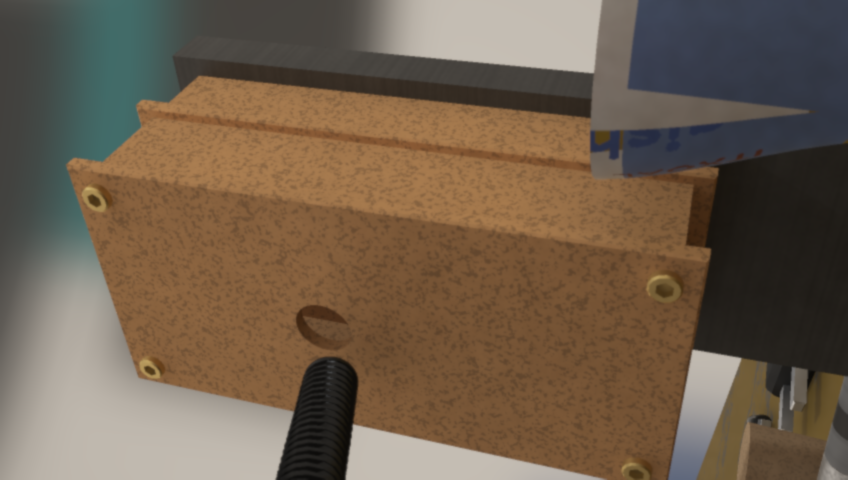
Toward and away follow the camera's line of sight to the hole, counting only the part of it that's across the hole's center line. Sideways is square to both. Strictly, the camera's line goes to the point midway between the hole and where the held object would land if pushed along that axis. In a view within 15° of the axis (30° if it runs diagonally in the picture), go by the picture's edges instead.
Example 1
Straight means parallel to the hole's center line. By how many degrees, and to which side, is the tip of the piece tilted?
8° to the left

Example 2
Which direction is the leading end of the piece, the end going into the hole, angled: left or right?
left

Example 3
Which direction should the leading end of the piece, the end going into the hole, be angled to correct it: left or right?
right

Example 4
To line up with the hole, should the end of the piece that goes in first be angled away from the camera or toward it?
toward

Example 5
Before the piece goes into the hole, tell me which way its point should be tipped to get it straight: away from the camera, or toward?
Toward

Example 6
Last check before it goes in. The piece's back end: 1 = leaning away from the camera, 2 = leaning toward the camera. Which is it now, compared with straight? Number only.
2

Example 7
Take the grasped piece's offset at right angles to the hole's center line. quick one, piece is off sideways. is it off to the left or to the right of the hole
to the right

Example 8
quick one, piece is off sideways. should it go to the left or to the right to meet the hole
to the left

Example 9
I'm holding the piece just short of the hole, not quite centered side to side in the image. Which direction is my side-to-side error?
Rightward.

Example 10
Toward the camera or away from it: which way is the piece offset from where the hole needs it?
Away
